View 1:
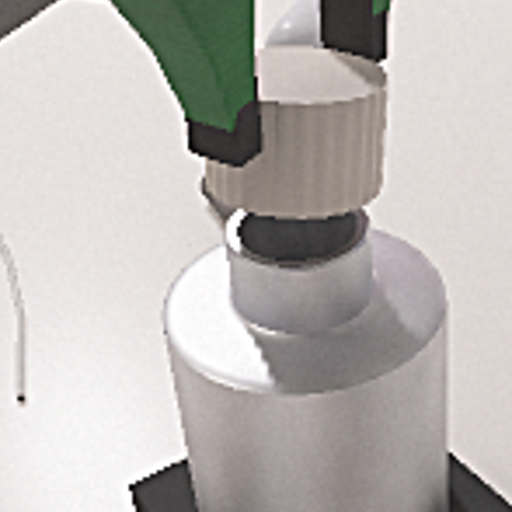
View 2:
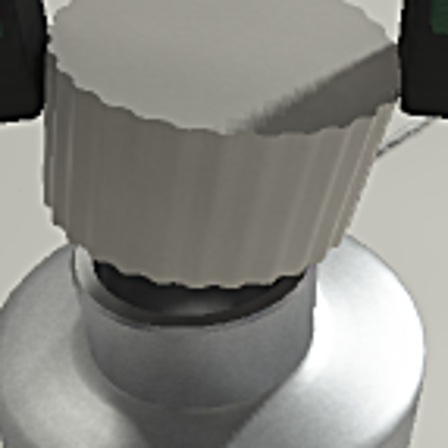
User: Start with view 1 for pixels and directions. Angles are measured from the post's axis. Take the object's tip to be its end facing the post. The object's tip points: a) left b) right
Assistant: a
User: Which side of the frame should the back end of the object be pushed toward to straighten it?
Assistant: Left
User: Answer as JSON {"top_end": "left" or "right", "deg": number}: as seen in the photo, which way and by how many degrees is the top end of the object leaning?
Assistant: {"top_end": "right", "deg": 6}
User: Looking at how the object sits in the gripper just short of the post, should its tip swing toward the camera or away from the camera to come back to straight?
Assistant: Its tip should swing 8° away from the camera.
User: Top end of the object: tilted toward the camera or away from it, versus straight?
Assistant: Away
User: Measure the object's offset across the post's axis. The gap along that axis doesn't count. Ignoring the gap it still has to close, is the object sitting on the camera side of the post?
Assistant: No
